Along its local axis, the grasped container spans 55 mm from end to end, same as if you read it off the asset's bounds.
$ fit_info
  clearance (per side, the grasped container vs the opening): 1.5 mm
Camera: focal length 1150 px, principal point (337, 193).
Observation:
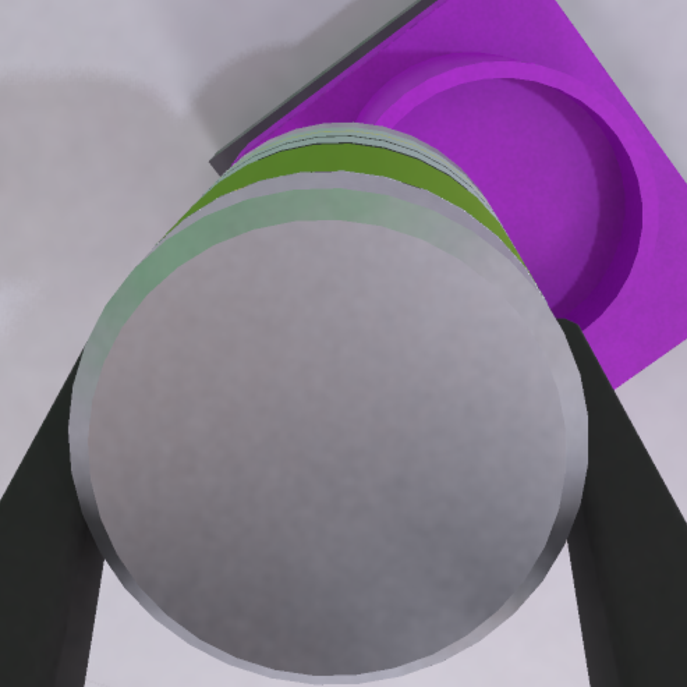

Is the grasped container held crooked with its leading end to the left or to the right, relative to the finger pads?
Right
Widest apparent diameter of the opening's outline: 287 px
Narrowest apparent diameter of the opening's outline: 277 px
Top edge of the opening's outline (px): (502, 77)
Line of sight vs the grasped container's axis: 14°
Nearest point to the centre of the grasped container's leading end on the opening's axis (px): (537, 268)
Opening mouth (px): (499, 221)
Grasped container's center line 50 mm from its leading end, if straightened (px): (350, 429)
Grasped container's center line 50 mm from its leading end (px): (328, 432)
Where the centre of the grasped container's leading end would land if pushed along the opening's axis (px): (343, 233)
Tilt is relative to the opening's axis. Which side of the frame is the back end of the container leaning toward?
Left
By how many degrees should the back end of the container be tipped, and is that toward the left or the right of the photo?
2°, toward the right.
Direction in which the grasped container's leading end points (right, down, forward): [0.03, -0.16, 0.99]
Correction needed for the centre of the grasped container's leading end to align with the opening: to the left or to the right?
Right
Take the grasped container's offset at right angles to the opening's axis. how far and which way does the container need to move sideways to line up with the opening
23.3 mm right
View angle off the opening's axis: 13°
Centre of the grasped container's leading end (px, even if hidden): (345, 283)
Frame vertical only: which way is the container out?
Toward the bottom
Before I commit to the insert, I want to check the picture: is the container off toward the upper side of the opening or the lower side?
It's off toward the lower side in the picture.
